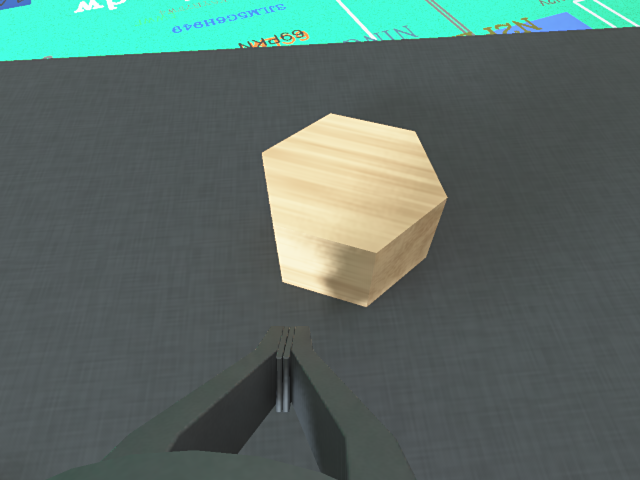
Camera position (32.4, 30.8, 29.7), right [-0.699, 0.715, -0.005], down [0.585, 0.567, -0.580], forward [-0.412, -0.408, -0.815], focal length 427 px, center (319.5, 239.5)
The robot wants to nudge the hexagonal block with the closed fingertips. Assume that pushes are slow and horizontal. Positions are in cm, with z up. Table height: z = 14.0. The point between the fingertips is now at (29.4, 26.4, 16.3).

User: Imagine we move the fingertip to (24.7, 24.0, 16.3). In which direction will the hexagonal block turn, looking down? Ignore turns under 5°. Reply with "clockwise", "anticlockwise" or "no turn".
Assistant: no turn

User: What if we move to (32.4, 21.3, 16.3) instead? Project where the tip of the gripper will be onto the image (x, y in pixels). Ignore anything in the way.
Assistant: (126, 308)

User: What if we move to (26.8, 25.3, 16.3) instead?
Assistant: (321, 278)
